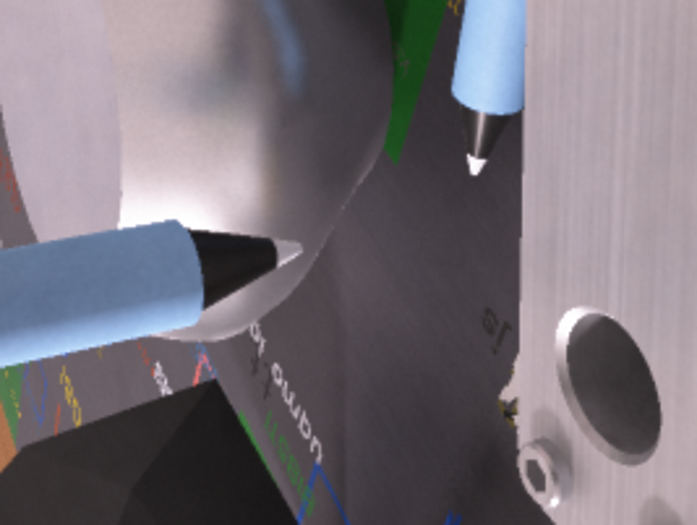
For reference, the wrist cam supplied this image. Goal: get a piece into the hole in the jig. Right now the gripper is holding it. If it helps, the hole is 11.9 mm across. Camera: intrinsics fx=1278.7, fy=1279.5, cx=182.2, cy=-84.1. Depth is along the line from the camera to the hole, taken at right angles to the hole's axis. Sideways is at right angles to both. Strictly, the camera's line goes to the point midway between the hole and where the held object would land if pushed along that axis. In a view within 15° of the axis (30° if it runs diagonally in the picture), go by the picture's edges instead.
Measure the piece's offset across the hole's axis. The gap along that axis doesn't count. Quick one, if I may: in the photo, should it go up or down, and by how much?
Down, 19.1 mm
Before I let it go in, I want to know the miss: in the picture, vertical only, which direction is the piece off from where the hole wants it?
Up
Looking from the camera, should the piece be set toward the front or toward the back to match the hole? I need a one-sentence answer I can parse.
It should be set toward the front.
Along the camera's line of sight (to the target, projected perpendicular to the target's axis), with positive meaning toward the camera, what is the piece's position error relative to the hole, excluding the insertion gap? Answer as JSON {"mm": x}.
{"mm": -30.1}
